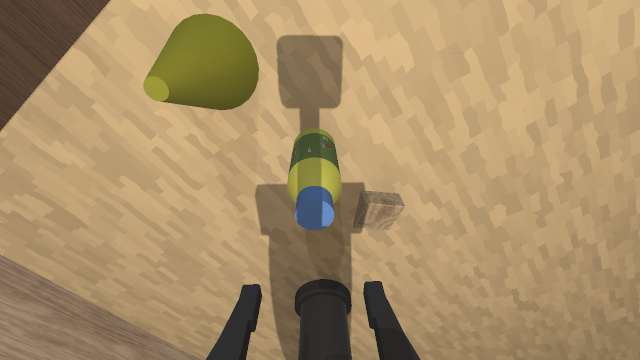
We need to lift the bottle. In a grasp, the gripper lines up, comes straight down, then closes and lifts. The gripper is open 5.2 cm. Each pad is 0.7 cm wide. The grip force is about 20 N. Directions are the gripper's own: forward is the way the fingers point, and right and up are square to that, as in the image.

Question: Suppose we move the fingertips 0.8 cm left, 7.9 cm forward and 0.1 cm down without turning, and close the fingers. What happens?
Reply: It's held firmly, and lifts cleanly.

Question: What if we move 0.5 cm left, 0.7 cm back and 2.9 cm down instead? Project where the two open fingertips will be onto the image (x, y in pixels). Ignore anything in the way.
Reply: (256, 336) and (352, 333)
